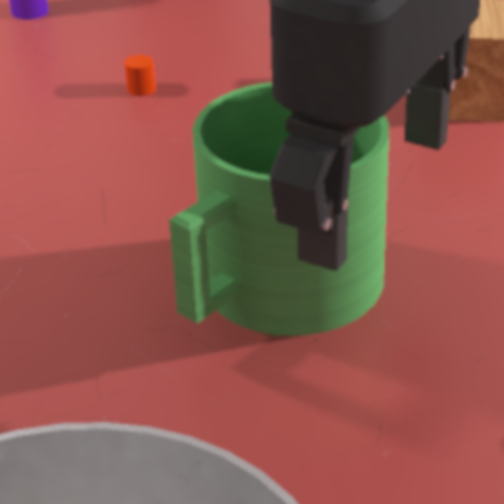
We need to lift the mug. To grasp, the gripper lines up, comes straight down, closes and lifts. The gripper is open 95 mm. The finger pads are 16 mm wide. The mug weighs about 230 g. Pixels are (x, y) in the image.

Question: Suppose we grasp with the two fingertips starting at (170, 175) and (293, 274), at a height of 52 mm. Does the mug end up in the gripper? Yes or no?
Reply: Yes
